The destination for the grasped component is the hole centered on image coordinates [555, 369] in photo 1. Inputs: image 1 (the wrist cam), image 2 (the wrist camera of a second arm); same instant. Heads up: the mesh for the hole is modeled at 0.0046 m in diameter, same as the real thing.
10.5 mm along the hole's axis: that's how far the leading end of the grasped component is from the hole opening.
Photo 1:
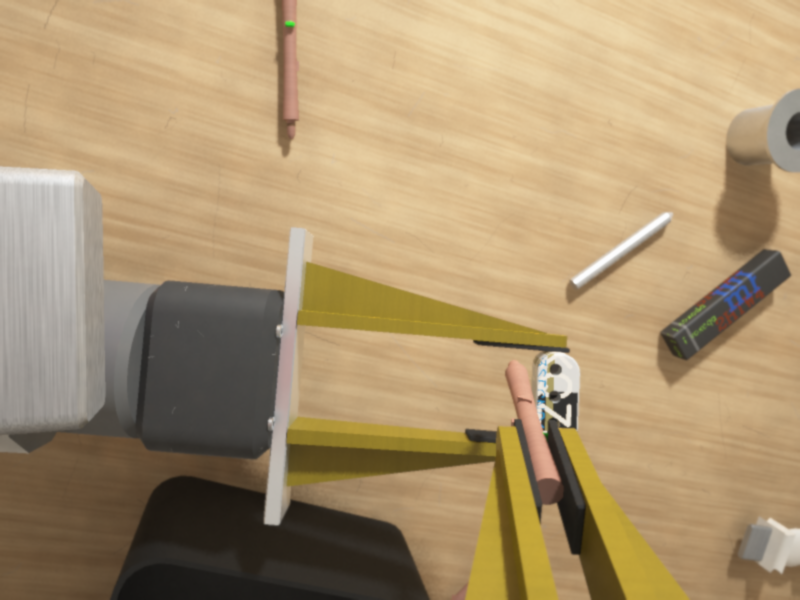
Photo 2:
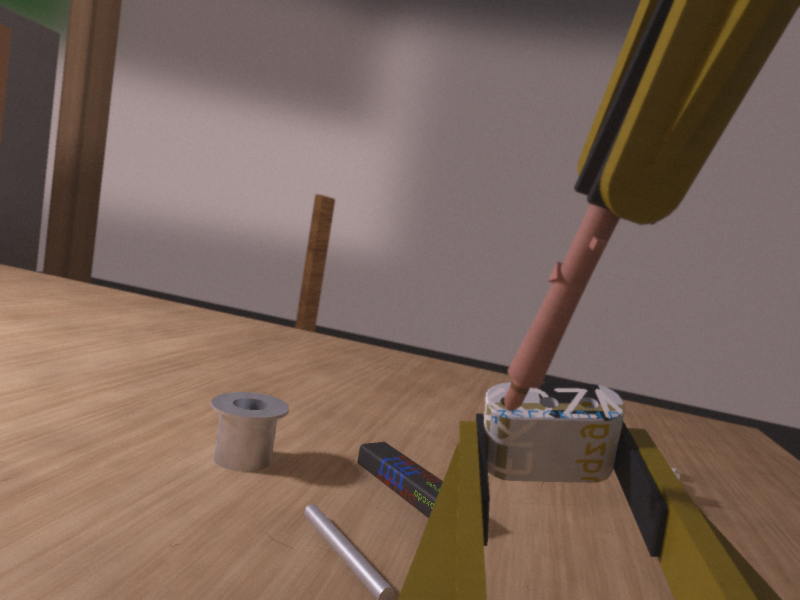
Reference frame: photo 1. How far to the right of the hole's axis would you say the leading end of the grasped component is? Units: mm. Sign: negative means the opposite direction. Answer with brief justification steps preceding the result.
Tip at (513, 363), hole at (555, 369)
Gap along the axis ≈ 10.5 mm
Pushed straight in, it lands at (511, 360)
Its miss has a component of 44.2 px left
Scale that way ≈ 2.74 px/mm
Offset = 44.2 / 2.74 = 16.1 mm
So: -16.1
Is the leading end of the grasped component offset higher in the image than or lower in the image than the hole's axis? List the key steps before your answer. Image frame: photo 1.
Tip at (513, 363), hole at (555, 369)
Gap along the axis ≈ 10.5 mm
Pushed straight in, it lands at (511, 360)
Its miss has a component of 8.9 px toward the top of the picture
Scale that way ≈ 2.68 px/mm
Offset = 8.9 / 2.68 = 3.3 mm
So: higher
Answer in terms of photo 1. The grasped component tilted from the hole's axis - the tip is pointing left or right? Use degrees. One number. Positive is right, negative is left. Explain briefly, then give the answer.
Tip at (513, 363)
50 mm back along its center line: (534, 440)
If it were straight, that would be at (524, 381)
The difference has a component of 9.9 px right
At about 3.77 px/mm, that's 9.9 / 3.77 = 2.6 mm
Its back end leans asin(2.6 / 50) = 3° that way, so its tip points left
So: -3
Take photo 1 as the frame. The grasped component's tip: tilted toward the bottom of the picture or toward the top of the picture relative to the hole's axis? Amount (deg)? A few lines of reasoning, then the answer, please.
Tip at (513, 363)
50 mm back along its center line: (534, 440)
If it were straight, that would be at (524, 381)
The difference has a component of 59.9 px toward the bottom of the picture
At about 3.7 px/mm, that's 59.9 / 3.7 = 16.2 mm
Its back end leans asin(16.2 / 50) = 19° that way, so its tip points toward the top of the picture
So: up, 19 deg
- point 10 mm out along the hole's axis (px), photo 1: (559, 372)
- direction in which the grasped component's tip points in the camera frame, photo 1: [0.08, -0.31, 0.95]
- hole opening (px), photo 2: (509, 401)
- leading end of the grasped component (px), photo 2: (509, 408)
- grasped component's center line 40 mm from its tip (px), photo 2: (588, 246)
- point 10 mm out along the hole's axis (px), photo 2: (512, 369)
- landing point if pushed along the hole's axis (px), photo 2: (506, 445)
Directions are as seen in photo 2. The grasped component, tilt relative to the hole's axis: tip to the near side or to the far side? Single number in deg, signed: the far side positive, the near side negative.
-7
